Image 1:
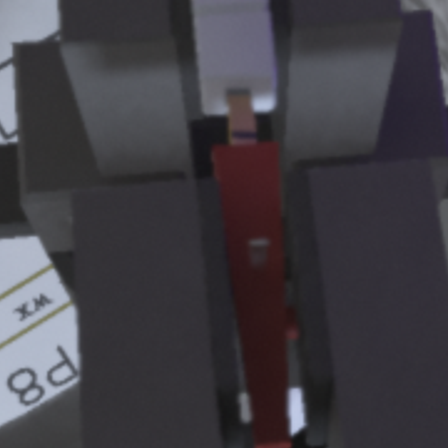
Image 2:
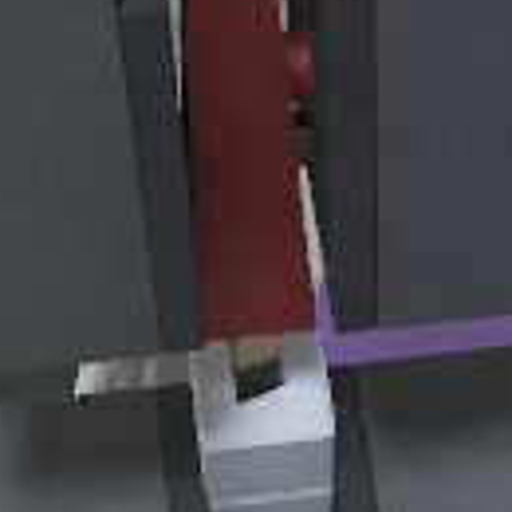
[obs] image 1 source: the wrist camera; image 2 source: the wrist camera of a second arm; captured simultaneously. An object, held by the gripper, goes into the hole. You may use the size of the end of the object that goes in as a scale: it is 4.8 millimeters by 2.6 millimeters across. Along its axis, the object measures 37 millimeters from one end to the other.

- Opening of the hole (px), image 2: (257, 362)
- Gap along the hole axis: 1.2 mm
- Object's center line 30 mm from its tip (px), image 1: (266, 379)
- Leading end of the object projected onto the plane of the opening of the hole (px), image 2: (255, 345)
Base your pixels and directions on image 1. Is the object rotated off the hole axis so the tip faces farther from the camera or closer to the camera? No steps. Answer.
Farther
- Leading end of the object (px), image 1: (239, 103)
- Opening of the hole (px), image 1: (238, 96)
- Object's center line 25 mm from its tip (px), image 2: (234, 63)
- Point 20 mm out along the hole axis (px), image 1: (257, 276)
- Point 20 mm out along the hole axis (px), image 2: (246, 171)
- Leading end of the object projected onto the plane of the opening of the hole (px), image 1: (238, 92)
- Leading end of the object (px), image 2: (254, 335)
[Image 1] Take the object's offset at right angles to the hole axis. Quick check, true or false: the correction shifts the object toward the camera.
False
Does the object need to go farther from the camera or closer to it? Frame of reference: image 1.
Farther from the camera, by 1.1 mm.
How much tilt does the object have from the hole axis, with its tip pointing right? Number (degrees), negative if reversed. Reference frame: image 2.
0
